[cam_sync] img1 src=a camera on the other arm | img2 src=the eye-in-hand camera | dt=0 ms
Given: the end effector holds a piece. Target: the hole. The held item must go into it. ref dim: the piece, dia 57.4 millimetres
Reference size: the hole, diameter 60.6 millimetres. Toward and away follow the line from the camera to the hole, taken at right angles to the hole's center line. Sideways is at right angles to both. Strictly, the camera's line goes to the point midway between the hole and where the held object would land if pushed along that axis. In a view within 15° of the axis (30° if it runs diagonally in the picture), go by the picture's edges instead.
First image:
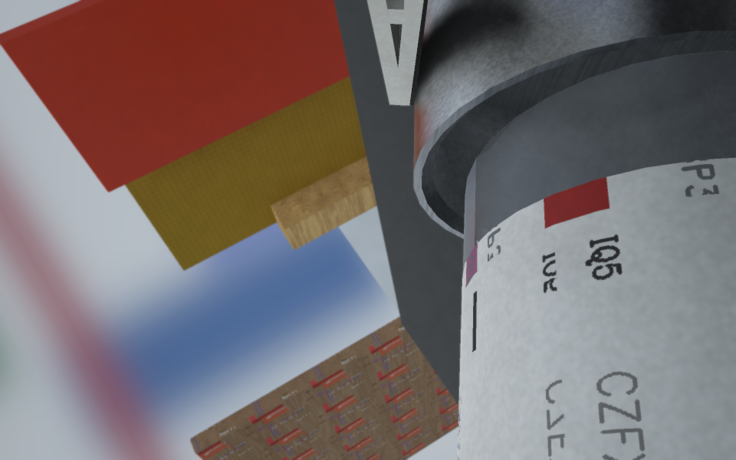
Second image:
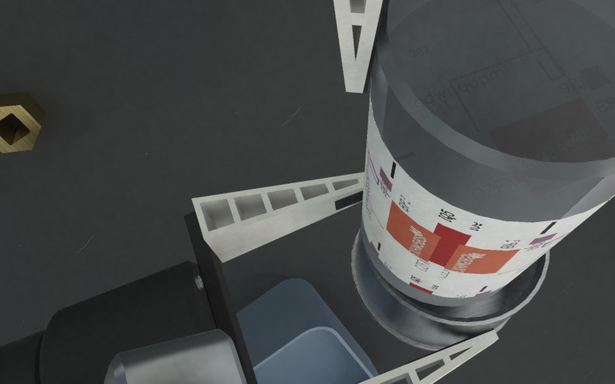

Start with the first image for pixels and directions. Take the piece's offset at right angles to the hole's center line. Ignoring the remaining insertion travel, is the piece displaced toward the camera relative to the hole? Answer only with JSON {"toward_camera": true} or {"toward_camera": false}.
{"toward_camera": true}
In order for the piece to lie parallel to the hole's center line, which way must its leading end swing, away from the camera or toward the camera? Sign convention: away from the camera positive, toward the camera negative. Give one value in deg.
-6
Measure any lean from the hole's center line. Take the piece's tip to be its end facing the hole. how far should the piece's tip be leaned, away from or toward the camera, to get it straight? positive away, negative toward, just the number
-6°
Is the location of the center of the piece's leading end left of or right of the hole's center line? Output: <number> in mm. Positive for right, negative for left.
4.4
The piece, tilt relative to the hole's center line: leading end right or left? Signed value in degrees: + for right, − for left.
1
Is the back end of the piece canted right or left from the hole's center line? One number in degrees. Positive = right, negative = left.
-1
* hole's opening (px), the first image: (629, 180)
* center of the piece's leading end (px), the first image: (662, 185)
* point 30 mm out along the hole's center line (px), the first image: (657, 375)
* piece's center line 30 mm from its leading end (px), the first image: (694, 387)
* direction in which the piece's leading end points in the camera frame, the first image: [0.09, -0.87, 0.49]
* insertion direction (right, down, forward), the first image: [0.04, -0.91, 0.41]
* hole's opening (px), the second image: (454, 232)
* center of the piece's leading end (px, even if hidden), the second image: (442, 226)
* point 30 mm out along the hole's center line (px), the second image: (478, 194)
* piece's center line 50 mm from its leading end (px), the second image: (472, 165)
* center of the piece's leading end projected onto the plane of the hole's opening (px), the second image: (440, 229)
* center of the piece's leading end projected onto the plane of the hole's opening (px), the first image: (659, 167)
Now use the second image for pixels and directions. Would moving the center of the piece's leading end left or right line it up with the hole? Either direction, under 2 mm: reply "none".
right
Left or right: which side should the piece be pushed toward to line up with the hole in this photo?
right
